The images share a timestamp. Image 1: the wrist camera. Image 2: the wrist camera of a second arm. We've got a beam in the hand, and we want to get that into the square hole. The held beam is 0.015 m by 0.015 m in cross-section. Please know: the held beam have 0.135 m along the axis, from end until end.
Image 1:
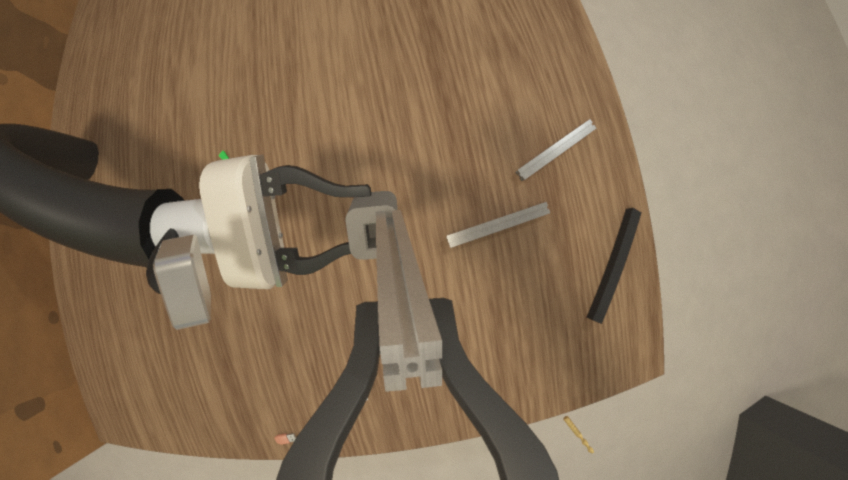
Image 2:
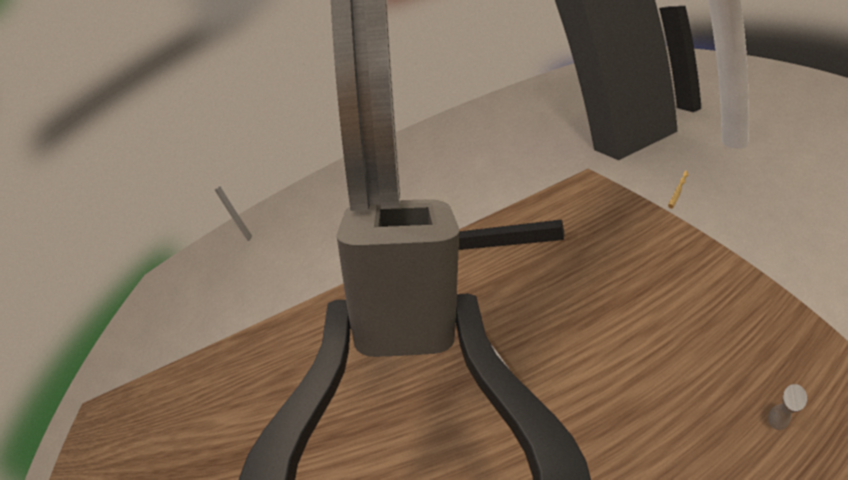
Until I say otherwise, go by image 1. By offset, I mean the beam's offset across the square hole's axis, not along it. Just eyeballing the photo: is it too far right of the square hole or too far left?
It's too far right.
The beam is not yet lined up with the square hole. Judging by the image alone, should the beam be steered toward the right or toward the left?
Toward the left
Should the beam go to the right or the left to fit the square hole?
It should go to the left.
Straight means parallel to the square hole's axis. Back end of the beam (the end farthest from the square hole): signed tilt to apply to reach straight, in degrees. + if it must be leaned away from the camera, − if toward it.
3°
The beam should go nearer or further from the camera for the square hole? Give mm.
Further, 9.7 mm.
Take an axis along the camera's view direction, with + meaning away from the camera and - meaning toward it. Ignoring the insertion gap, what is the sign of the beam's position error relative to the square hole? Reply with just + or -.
-
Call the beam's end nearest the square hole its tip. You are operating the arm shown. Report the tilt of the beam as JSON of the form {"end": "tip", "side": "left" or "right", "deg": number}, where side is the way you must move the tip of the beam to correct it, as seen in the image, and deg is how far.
{"end": "tip", "side": "right", "deg": 2}
